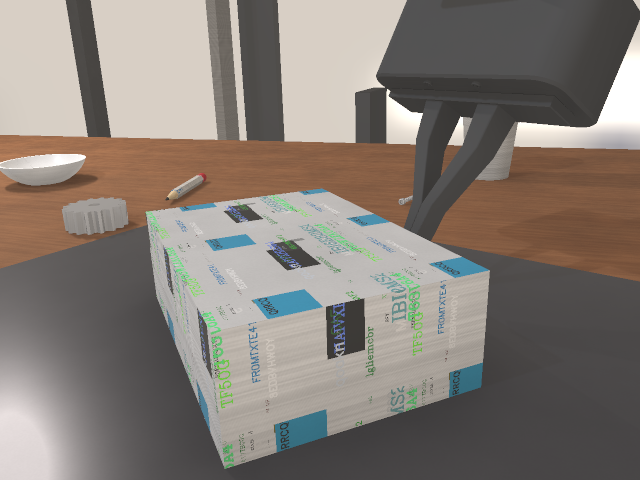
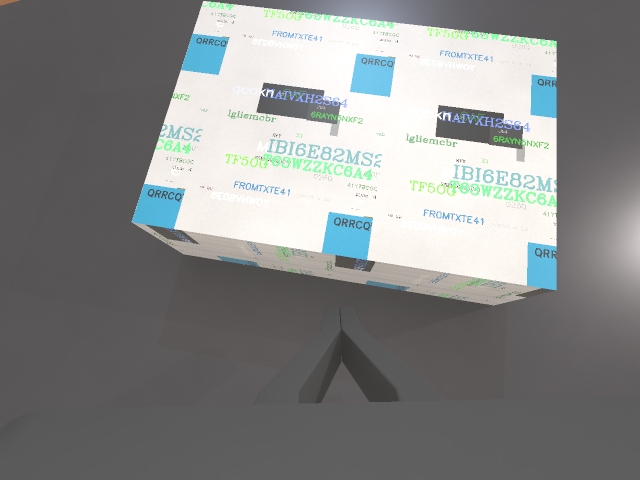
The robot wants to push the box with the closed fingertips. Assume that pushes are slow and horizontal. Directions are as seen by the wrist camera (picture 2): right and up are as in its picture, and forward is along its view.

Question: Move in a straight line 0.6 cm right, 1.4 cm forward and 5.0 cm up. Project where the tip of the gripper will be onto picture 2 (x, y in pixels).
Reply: (351, 200)

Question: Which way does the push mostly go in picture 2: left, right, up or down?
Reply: up

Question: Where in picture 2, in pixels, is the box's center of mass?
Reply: (352, 157)

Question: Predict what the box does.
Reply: It slides along with almost no turn.

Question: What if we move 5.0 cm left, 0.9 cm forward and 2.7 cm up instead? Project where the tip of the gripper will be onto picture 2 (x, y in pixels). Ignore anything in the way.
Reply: (220, 253)

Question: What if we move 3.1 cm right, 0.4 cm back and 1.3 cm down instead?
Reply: (420, 357)

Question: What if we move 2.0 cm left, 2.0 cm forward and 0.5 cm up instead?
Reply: (293, 301)

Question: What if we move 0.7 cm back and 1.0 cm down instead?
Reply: (340, 351)

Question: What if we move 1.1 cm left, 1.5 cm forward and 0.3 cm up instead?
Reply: (312, 308)

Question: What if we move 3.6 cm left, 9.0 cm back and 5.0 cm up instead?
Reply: (138, 130)

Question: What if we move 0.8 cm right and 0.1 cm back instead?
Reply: (358, 322)

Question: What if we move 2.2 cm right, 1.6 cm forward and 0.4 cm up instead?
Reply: (386, 305)
